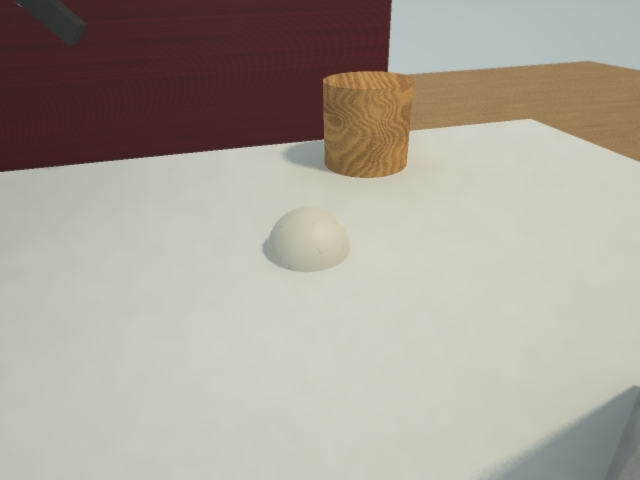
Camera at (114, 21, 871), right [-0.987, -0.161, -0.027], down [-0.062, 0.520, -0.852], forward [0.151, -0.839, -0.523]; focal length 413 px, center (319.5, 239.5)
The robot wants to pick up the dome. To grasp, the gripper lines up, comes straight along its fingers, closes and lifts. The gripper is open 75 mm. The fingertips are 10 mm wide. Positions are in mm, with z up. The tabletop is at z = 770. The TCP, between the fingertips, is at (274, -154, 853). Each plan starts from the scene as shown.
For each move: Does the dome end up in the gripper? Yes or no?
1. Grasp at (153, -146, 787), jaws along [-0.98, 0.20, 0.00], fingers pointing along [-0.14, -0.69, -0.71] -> No
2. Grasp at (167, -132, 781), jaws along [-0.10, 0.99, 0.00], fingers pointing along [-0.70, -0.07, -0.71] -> No
